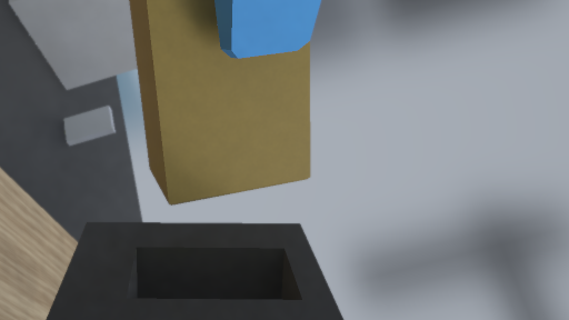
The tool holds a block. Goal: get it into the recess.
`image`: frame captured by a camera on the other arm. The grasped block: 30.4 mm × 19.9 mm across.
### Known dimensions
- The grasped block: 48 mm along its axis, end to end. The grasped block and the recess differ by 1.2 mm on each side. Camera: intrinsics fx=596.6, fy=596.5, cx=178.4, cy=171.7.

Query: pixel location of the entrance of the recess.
(212, 271)

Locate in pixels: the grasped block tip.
(226, 175)

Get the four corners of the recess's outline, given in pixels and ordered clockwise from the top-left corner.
(136, 247), (284, 248), (302, 299), (126, 298)

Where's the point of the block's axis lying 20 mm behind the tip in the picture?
(220, 86)

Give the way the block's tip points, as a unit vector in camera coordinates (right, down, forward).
[0.09, 0.92, 0.39]

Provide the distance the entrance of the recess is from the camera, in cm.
12.3 cm

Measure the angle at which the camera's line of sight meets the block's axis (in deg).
66

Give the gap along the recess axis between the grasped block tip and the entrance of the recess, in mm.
15.7

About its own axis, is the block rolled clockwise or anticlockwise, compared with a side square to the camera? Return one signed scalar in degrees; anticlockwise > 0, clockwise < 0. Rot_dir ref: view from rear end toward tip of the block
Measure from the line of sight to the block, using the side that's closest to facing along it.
17

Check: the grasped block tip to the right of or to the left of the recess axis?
Right

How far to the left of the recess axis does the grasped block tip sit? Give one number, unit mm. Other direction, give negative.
-2.6

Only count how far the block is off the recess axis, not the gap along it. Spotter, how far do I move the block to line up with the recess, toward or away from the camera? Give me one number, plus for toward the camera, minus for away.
+14.8 mm

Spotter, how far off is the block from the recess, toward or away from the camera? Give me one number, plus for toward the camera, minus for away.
-14.8 mm

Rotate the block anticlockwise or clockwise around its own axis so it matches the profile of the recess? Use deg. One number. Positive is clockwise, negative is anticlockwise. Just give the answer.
15

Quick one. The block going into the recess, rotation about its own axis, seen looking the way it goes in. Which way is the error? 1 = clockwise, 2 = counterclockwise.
2

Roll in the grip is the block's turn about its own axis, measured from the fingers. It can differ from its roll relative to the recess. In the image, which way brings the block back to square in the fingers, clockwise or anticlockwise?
anticlockwise

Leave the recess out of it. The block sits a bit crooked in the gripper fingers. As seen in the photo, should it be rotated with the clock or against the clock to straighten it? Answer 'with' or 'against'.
against

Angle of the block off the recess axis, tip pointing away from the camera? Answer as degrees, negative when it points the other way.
6

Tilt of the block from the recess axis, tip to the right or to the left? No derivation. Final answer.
Right

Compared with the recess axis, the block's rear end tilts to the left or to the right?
Left

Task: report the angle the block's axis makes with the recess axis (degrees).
7
